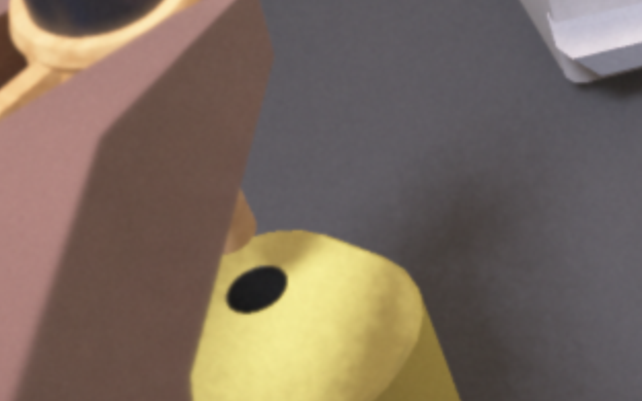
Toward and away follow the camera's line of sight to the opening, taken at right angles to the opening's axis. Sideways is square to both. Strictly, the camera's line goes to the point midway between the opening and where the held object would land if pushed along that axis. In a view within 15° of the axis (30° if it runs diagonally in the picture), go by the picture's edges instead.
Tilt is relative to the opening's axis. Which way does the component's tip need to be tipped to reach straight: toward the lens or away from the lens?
Toward the lens, by 7°.
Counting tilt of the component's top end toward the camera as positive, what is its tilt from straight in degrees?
7°
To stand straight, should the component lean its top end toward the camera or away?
away
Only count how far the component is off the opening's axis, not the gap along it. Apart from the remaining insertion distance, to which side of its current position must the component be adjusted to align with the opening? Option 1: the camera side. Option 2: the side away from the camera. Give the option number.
2
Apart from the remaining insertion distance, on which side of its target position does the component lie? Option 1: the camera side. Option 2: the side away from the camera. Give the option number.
1
